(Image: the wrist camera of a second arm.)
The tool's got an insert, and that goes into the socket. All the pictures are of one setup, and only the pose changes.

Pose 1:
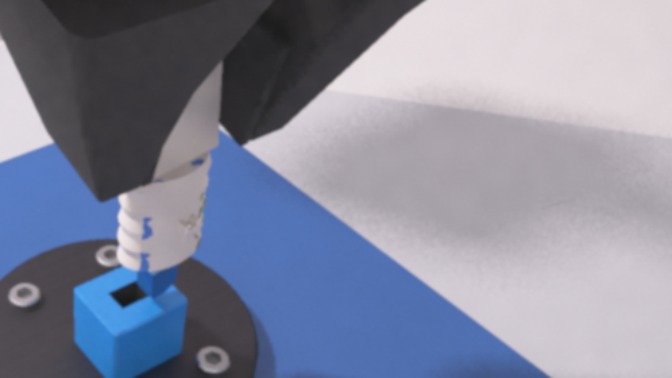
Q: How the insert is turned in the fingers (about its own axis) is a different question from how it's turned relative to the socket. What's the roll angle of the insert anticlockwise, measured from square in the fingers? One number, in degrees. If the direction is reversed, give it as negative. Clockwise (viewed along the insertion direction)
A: 5.9
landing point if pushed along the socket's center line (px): x=154, y=298

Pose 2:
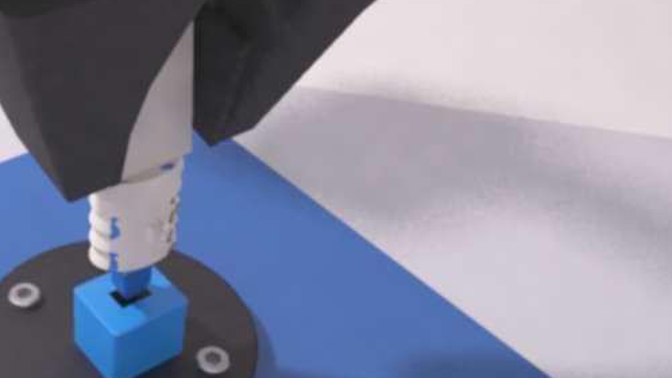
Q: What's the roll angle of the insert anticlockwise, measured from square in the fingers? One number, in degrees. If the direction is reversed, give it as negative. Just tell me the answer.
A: 0.0
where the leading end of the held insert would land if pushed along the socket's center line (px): x=130, y=293

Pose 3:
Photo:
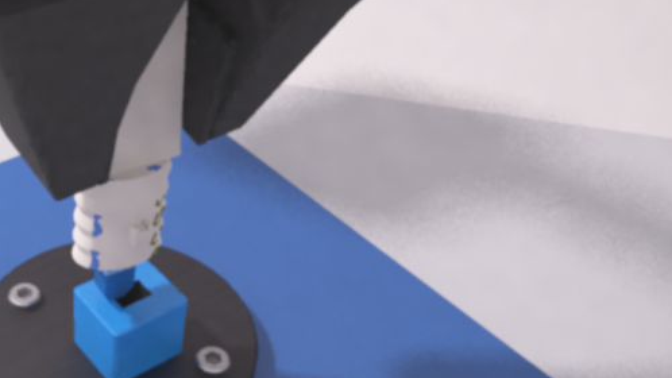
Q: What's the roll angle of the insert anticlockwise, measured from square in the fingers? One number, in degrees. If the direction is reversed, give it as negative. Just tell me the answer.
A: -3.9
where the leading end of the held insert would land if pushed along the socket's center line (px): x=112, y=296

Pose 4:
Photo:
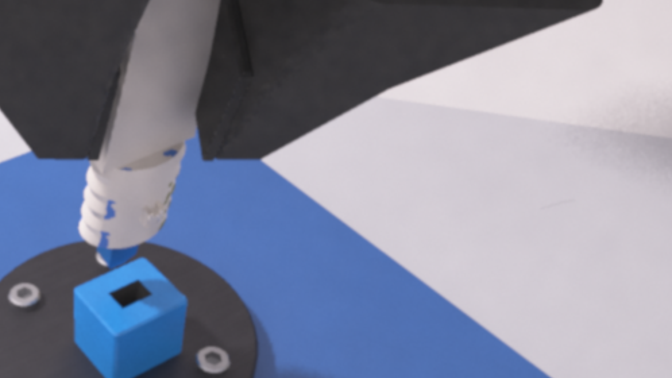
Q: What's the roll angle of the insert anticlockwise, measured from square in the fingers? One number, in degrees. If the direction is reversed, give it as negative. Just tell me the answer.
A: 27.1
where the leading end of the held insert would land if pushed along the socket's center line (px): x=113, y=282

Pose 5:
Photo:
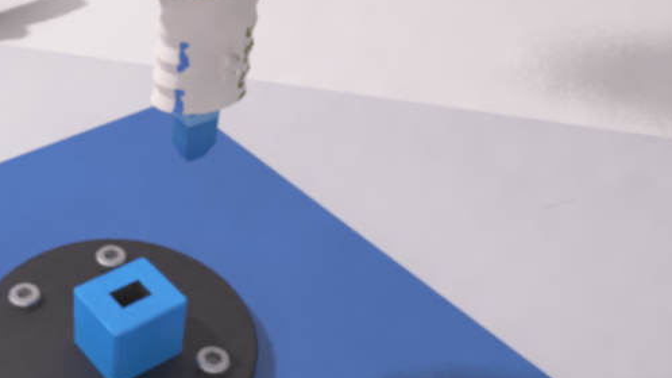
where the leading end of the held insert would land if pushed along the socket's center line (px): x=179, y=272

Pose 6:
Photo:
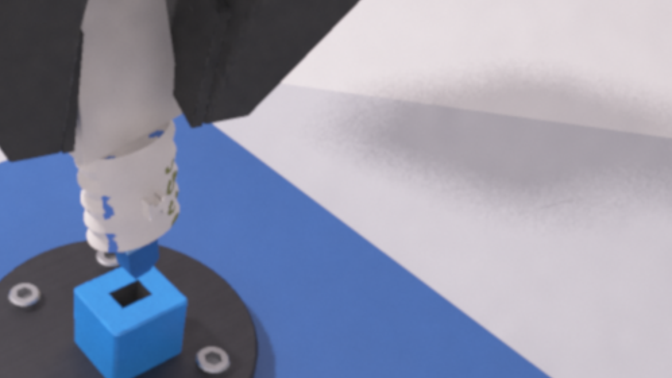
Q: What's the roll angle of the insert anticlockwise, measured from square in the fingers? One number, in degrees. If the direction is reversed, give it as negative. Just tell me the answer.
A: 15.9
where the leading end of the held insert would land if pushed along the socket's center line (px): x=136, y=313

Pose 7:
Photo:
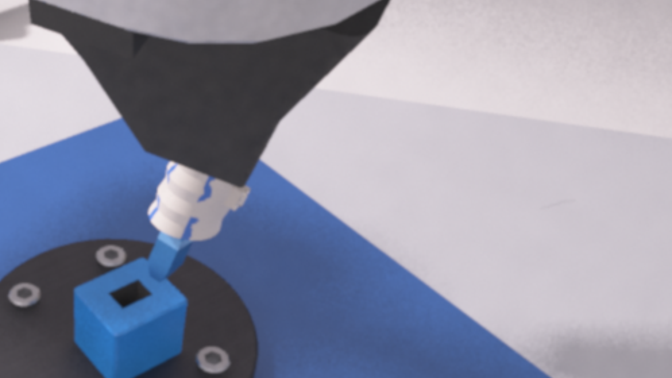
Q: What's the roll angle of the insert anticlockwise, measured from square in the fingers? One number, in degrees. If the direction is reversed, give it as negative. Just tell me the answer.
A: -11.0
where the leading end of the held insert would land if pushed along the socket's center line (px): x=155, y=317

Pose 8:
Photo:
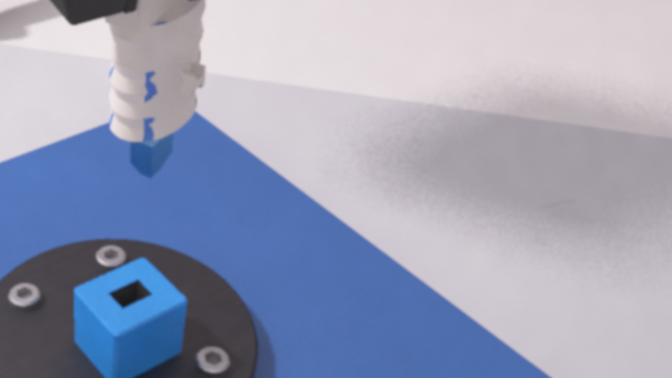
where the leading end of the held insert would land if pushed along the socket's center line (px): x=142, y=297
